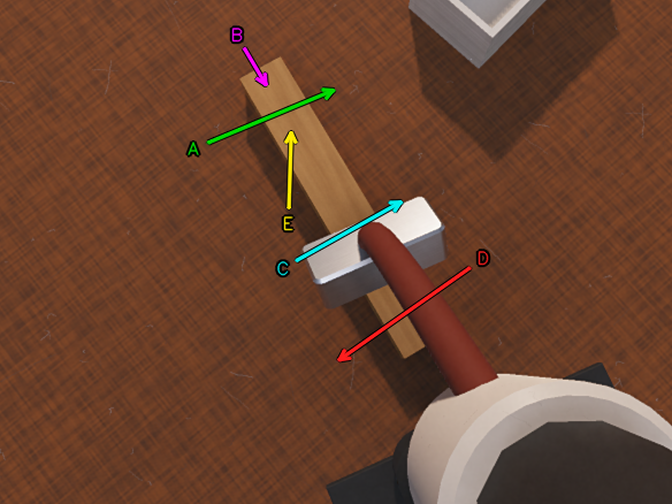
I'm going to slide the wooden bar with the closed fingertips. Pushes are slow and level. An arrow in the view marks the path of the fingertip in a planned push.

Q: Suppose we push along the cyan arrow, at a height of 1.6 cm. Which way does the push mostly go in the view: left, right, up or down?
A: right

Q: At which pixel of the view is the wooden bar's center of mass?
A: (340, 206)

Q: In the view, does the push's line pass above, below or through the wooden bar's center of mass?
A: Below it

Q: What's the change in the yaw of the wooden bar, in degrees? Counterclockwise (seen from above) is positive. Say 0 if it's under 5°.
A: 29
